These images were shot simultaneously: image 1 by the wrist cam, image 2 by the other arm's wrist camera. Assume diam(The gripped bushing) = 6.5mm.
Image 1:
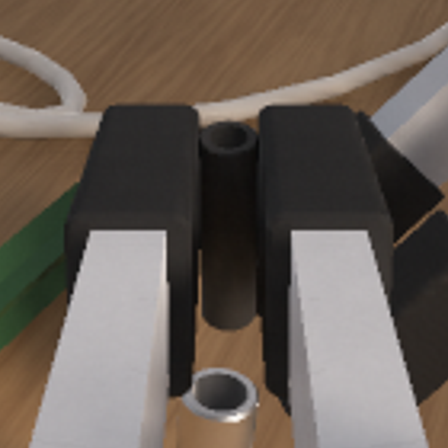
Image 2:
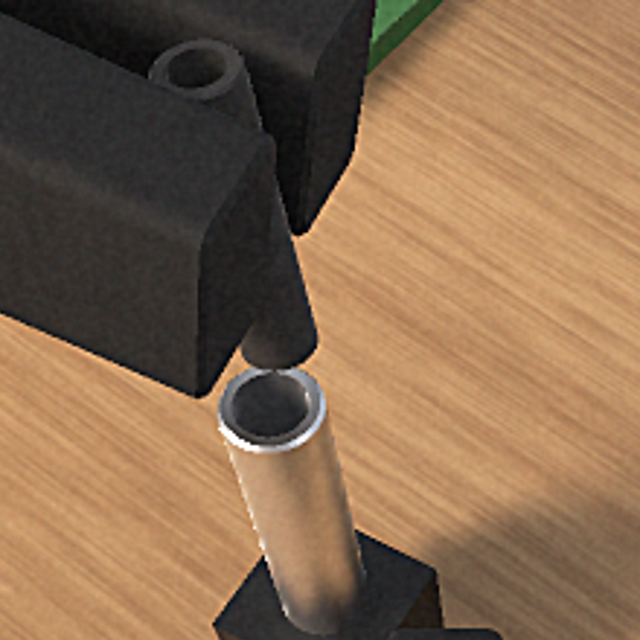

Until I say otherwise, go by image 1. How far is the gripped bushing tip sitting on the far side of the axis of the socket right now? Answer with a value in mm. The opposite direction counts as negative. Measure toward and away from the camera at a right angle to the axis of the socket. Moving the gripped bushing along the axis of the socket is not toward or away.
2.7
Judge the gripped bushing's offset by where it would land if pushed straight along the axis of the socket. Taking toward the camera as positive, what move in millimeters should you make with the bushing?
2.7 mm
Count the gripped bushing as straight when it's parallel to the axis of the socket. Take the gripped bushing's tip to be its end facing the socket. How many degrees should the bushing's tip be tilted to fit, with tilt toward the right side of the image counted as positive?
-5°
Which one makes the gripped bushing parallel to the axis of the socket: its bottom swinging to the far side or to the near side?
near side
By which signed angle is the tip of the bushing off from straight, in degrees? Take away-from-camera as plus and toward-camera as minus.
+6°
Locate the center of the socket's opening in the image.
[220, 391]
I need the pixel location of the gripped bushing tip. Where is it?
[228, 312]
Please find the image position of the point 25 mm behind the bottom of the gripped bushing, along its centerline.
[228, 141]
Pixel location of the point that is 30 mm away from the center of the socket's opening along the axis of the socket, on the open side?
[244, 183]
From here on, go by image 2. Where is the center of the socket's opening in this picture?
[270, 404]
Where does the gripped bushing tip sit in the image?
[279, 342]
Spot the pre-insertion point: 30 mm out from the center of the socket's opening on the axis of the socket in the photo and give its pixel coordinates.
[198, 152]
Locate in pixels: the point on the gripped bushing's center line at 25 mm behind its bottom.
[198, 76]
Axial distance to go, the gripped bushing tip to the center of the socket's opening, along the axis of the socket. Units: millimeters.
10.1 mm
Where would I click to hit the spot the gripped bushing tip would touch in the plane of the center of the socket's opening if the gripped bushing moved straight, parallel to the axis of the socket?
[298, 414]
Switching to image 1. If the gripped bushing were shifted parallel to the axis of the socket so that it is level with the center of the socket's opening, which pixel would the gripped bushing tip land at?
[221, 377]
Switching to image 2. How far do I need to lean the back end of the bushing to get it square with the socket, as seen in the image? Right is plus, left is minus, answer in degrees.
2°
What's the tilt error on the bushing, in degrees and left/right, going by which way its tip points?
2° right
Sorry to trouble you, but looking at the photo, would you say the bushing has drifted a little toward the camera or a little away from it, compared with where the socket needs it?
toward
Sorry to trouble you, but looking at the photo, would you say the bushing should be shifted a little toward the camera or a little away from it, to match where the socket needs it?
away
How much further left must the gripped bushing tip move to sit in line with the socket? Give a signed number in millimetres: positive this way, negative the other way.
2.1
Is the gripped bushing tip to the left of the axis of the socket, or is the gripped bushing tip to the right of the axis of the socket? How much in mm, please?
right, 2.1 mm
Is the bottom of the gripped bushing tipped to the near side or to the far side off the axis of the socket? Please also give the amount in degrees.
near side, 7°
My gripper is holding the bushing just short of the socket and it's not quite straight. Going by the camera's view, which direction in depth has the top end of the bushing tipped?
Away from the camera
